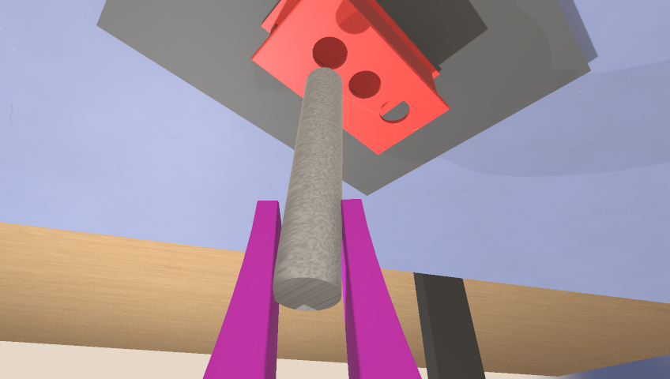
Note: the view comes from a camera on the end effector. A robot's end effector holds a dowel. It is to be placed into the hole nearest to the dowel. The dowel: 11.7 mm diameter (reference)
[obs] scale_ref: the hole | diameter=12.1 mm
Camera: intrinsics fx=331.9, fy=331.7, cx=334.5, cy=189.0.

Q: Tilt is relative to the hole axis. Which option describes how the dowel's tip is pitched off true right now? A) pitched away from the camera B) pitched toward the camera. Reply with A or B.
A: A

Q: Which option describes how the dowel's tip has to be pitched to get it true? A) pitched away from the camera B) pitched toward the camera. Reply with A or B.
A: B

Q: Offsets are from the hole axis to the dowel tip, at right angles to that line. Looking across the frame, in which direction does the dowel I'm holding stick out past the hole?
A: To the left.

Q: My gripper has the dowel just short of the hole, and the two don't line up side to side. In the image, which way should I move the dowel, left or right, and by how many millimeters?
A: Right, 1 mm

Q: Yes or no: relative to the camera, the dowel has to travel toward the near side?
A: Yes

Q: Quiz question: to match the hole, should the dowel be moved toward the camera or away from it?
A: Toward it
